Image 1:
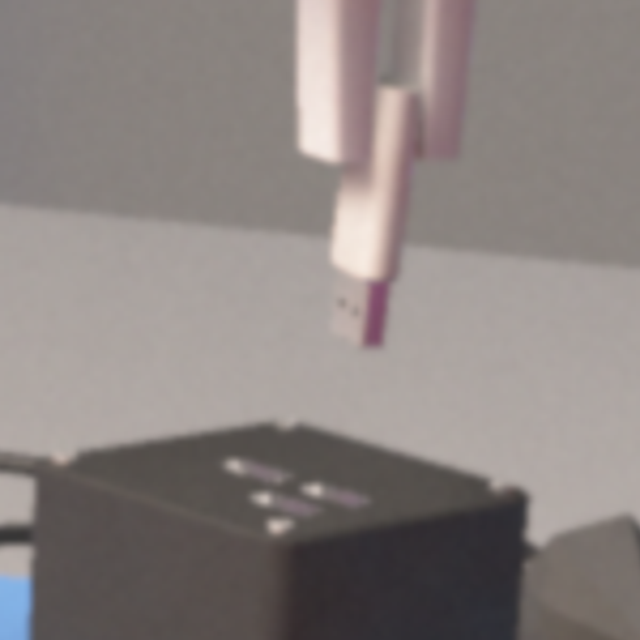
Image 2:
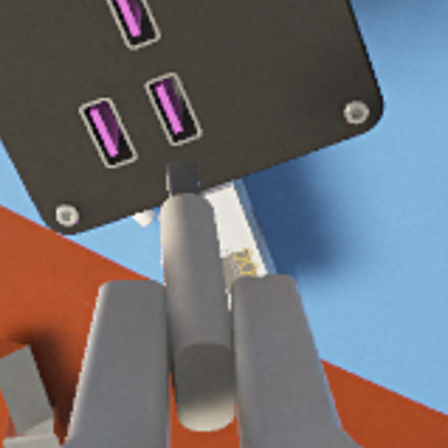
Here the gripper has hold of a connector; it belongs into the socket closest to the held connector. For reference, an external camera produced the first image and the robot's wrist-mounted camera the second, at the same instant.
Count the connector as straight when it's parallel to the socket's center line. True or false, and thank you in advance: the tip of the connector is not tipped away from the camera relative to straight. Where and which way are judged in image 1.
False
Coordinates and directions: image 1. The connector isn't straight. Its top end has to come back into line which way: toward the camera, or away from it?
away
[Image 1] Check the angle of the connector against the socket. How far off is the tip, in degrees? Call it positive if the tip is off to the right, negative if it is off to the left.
-3°
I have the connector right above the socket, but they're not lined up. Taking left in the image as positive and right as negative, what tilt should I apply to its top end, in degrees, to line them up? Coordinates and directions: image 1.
3°
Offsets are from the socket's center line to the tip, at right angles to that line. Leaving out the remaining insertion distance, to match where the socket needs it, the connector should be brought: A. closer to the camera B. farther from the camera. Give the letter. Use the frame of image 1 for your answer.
B
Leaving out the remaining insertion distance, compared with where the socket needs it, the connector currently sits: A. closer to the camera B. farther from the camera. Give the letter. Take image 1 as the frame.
A
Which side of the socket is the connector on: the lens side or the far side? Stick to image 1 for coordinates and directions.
the lens side
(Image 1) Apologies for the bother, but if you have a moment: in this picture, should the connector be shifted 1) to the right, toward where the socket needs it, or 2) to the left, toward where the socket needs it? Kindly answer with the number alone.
2
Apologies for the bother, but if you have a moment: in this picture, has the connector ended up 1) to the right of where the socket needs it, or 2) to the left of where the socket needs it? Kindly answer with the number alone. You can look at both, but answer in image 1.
1
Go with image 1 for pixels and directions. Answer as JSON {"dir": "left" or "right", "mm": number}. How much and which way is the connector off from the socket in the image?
{"dir": "right", "mm": 1.7}
